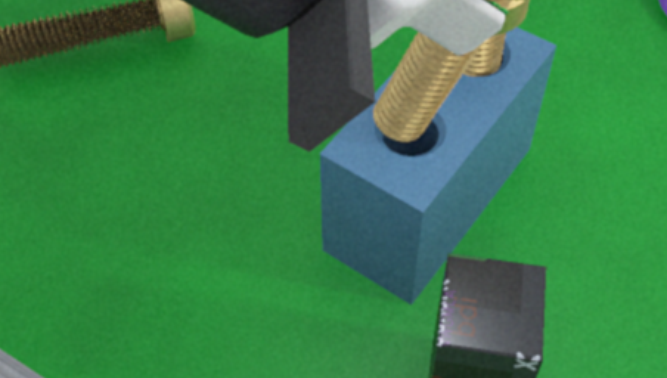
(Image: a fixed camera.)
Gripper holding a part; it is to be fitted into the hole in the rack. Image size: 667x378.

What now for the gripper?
Tilt the part's top 18° left, pivoting on its leading end. Shift the part 3.8 mm right. Then slide it straight in.

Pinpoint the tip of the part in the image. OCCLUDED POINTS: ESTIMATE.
(397, 120)

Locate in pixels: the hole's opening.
(410, 129)

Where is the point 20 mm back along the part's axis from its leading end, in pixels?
(424, 78)

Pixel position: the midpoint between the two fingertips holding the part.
(480, 10)

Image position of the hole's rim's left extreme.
(381, 126)

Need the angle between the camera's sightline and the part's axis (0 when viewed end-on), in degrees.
42

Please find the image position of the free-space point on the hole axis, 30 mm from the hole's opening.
(417, 58)

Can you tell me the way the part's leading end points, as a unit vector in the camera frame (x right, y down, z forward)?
[-0.26, 0.53, 0.81]

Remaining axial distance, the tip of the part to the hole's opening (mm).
4.0 mm

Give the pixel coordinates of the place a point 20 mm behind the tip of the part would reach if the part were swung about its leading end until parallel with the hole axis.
(401, 73)

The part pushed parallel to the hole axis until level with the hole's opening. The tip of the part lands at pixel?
(397, 129)
